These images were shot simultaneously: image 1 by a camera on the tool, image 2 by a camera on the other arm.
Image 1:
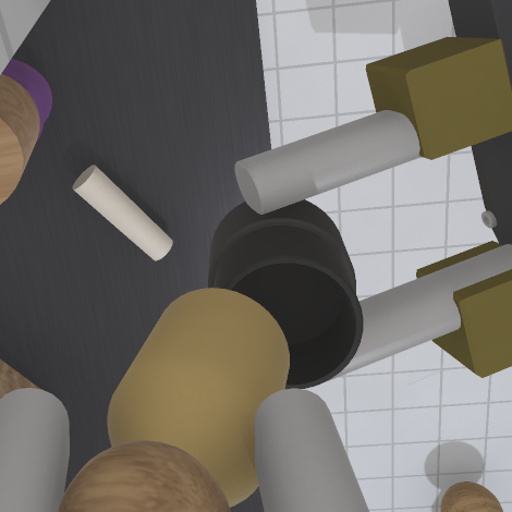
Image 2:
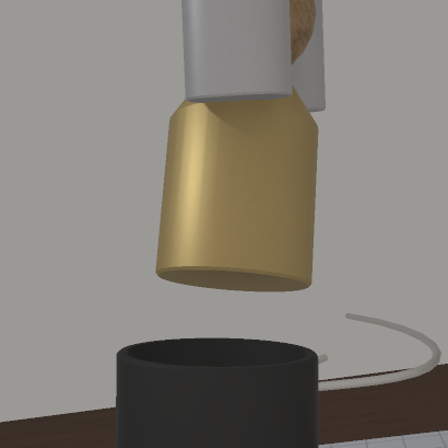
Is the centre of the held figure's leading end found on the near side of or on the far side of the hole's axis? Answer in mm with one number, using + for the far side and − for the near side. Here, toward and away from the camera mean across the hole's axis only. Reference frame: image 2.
+14

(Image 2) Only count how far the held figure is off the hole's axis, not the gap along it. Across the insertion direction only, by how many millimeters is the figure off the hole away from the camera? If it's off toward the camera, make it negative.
+14 mm

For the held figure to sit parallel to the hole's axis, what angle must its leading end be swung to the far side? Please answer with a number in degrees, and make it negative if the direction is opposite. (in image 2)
+10.5

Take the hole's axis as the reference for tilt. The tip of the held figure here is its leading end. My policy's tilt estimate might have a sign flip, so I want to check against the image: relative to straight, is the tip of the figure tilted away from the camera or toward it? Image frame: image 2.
The tip is tilted toward the camera.

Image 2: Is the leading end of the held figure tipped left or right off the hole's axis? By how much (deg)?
left, 4.0 deg

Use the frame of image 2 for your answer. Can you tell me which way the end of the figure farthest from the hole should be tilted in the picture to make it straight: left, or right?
Left

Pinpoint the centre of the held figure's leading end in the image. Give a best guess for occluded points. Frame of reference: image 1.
[220, 351]

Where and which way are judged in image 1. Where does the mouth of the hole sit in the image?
[287, 325]

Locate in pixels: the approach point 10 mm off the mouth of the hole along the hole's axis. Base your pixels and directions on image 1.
[291, 350]

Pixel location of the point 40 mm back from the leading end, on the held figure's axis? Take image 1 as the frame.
[166, 483]

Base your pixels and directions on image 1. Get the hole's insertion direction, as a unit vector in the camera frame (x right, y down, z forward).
[0.11, -0.23, 0.97]

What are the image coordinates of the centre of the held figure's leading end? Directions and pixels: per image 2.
[232, 281]

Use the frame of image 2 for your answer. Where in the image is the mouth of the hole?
[216, 351]

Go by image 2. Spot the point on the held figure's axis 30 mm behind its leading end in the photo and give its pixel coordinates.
[243, 120]

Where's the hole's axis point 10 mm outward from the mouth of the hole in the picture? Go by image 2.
[216, 286]

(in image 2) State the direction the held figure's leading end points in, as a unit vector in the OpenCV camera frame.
[-0.08, 0.97, -0.23]

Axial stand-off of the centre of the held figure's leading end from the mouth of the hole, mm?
10 mm

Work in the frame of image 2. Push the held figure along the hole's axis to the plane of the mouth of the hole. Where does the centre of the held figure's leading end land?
[232, 339]

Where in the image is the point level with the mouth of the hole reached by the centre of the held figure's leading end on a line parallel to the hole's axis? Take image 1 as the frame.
[221, 325]
